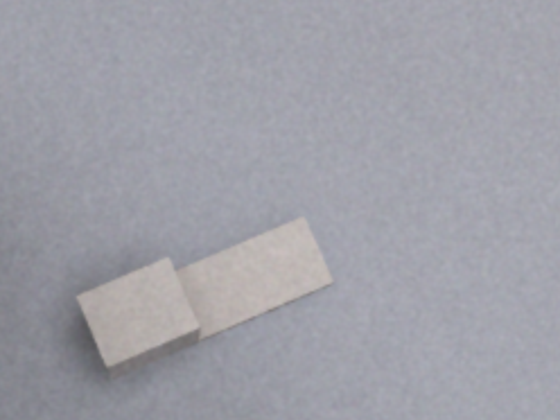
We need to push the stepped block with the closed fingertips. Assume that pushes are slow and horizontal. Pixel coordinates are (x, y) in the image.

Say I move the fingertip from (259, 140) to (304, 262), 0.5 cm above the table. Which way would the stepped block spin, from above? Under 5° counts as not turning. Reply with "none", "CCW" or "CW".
CW
